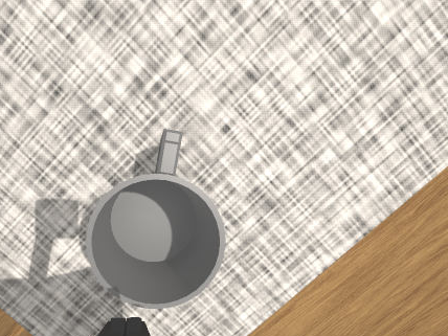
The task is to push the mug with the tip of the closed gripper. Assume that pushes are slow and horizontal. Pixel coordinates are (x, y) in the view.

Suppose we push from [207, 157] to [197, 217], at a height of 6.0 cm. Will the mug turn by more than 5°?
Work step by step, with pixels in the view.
In the view, it goes mostly down.
The center of mass is at [155, 221]. Projected to the push's height, it's at [155, 226].
The push's line passes right of the center of mass.
Pushing down, right of the center of mass, turns it clockwise.
Answer: Yes
